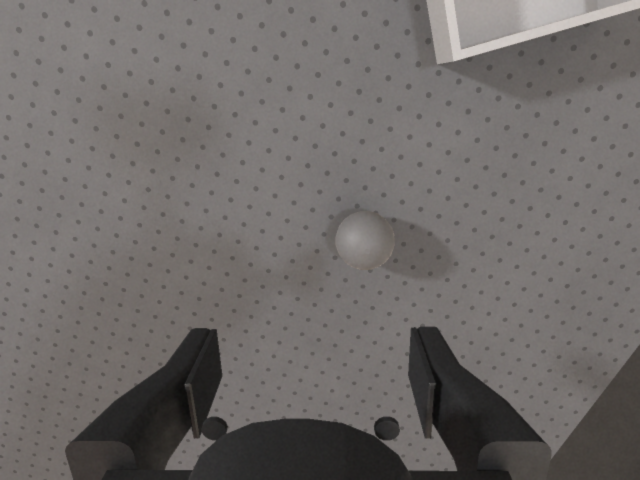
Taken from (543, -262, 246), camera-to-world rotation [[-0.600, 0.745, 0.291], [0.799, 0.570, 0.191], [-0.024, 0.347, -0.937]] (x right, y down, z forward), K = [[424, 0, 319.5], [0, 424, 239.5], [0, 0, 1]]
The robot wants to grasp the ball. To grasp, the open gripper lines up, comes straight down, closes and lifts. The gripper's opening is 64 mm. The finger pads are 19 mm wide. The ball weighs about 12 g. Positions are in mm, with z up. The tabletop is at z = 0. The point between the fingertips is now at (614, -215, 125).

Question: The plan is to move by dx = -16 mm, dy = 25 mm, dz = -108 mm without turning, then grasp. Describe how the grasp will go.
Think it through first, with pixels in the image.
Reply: Open fingertips: (316, 246) and (427, 244)
Their height above the table: 17 mm
Way in: clear.
The fingers overlap it by 16 mm from their tips.
Width at the pads: 33 mm
Once gripped, the pads press on it about 10° from head-on.
Weight: about 12 g
Center of mass: (364, 240), 3 mm horizontally from the middle of where it's gripped
The pads can hold that.
Answer: It's held firmly, and lifts cleanly.

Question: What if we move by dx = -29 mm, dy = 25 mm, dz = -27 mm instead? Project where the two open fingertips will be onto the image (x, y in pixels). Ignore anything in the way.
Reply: (329, 296) and (495, 294)

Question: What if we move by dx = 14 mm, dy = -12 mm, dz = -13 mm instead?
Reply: (181, 340) and (354, 338)

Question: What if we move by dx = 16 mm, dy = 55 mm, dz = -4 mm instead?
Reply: (320, 448) and (488, 449)

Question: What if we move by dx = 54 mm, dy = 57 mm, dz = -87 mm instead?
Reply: (288, 375) and (396, 375)
